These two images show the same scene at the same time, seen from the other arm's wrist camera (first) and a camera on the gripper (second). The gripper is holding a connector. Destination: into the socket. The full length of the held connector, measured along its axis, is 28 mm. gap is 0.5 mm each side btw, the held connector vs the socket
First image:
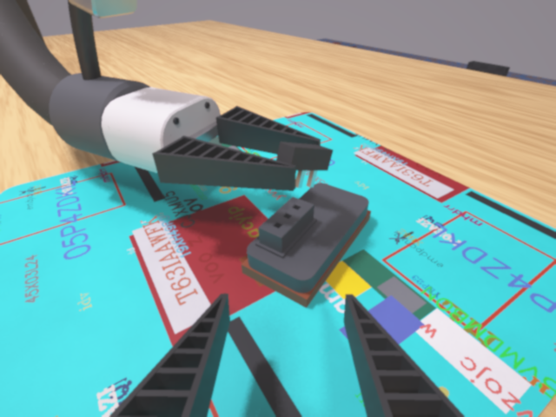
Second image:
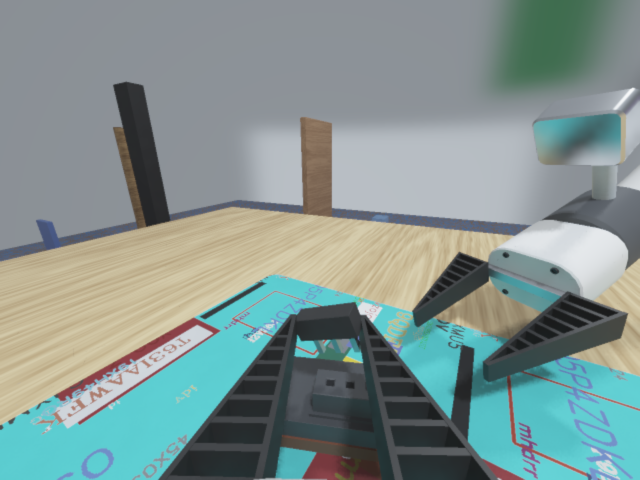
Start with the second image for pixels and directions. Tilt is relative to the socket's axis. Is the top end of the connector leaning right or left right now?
Left
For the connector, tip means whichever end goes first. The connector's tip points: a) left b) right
b
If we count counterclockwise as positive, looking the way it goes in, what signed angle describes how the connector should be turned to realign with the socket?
15°
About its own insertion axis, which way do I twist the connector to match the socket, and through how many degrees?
Counterclockwise, through 15 degrees.
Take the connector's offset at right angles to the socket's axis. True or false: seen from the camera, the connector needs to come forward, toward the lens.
True
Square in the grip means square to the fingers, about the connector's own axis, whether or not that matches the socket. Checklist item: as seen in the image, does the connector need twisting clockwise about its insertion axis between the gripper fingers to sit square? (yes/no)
No
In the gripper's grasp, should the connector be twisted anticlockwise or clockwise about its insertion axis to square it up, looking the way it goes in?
Anticlockwise
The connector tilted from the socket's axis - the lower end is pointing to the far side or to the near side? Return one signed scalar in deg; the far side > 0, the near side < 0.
-2
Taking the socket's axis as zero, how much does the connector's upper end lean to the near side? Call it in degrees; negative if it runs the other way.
-2
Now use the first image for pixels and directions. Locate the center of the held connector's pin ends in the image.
(298, 187)
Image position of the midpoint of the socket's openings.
(287, 215)
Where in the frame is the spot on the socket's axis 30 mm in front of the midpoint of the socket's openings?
(287, 178)
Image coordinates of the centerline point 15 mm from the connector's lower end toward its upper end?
(303, 165)
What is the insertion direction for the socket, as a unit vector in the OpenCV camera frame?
[0.01, 0.80, 0.60]
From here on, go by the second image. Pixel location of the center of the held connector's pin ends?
(339, 350)
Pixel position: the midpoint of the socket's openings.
(350, 384)
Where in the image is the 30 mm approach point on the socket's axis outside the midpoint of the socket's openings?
(351, 343)
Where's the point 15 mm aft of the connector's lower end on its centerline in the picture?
(330, 330)
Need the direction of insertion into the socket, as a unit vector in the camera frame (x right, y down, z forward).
[0.01, 0.95, 0.32]
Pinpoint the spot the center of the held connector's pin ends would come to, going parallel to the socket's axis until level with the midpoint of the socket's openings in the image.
(339, 378)
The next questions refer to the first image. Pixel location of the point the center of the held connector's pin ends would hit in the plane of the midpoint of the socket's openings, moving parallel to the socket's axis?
(297, 212)
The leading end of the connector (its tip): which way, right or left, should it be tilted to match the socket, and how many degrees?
Right, 12°
